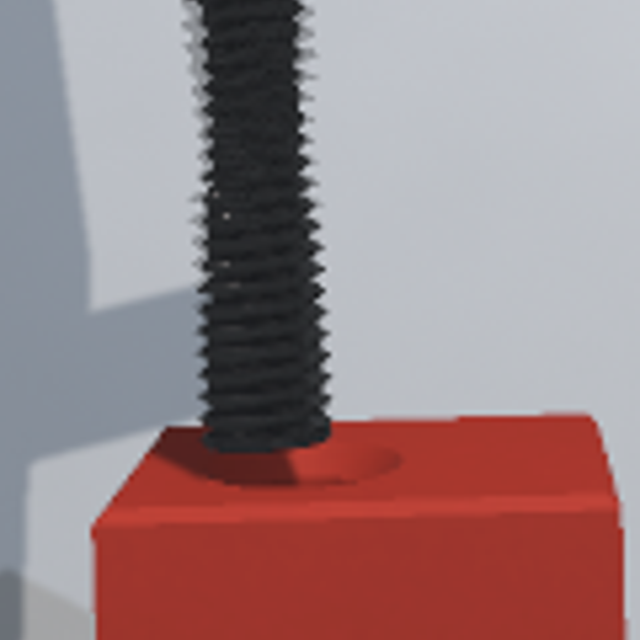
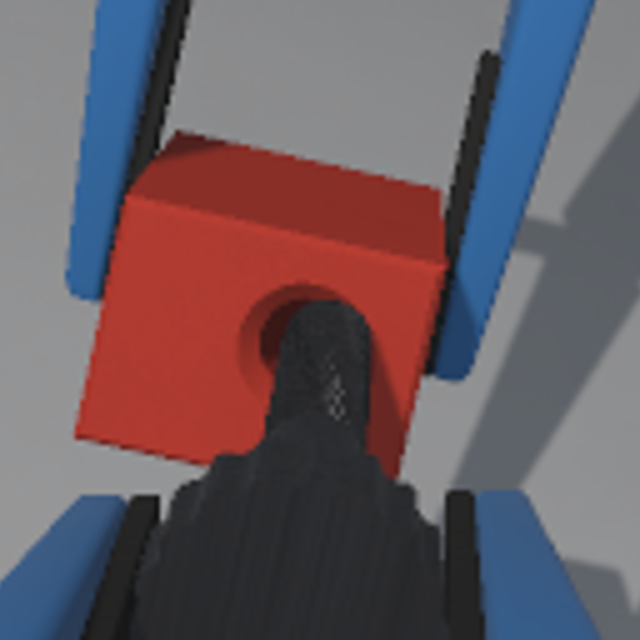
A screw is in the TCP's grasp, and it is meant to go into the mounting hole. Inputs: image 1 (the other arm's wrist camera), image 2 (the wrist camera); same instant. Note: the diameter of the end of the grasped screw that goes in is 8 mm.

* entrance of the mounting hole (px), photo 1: (302, 463)
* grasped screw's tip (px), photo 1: (267, 441)
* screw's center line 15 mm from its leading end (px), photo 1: (256, 186)
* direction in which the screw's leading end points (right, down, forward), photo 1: [0.05, 1.00, -0.03]
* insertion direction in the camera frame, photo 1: [0.03, 1.00, 0.03]
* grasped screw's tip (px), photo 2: (327, 341)
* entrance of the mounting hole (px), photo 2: (304, 350)
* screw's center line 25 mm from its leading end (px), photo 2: (312, 456)
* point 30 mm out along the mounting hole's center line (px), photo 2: (277, 471)
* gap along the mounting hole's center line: 2 mm
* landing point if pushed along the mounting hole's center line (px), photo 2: (328, 335)
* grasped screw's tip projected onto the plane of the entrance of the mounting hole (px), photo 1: (268, 471)

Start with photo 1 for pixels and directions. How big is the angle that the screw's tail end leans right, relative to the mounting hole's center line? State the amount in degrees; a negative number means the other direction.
-1

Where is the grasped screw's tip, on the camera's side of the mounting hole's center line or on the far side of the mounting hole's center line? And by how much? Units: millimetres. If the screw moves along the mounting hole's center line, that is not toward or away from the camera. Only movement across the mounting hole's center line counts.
2 mm to the camera's side

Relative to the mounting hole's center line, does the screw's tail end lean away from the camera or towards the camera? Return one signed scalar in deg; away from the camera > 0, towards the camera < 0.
3

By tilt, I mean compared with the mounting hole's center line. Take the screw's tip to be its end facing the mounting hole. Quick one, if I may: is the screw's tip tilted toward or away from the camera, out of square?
Toward
